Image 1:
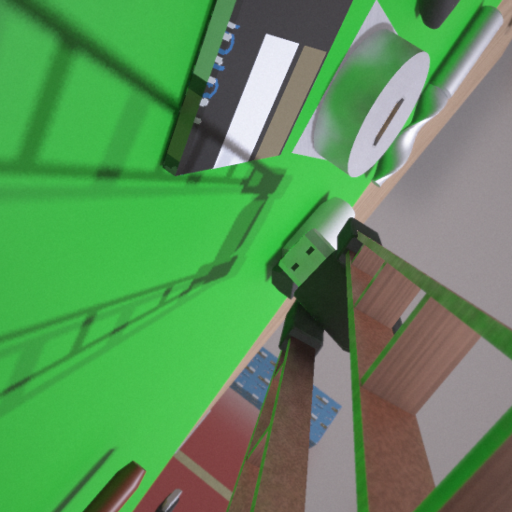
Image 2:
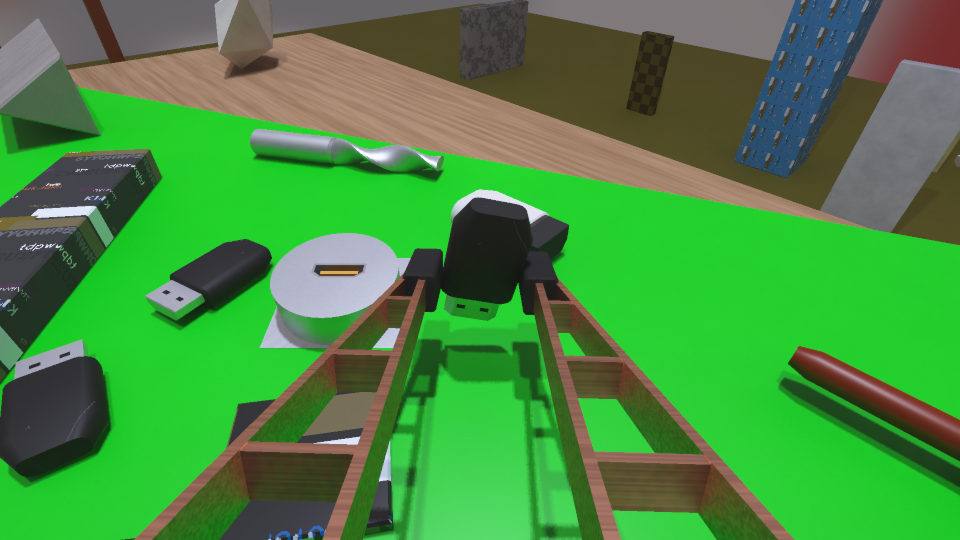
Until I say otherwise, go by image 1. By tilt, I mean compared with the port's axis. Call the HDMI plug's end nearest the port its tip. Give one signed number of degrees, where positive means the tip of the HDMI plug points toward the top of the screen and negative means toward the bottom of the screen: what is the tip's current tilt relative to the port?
10
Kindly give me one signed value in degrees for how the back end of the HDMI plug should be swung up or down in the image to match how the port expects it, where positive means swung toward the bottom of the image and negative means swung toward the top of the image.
-10°
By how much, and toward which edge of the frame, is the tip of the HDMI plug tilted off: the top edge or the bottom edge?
10° toward the top edge
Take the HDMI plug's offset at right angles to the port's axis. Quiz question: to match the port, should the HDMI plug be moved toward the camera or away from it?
Away from it
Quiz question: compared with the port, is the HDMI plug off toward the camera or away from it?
Toward it
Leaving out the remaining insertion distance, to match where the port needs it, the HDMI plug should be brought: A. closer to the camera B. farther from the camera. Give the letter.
B
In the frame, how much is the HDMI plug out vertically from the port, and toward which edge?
41.4 mm, toward the bottom edge
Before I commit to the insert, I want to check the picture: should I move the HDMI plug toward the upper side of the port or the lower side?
Move it toward the upper side in the picture.
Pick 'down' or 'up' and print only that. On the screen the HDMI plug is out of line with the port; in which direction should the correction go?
up
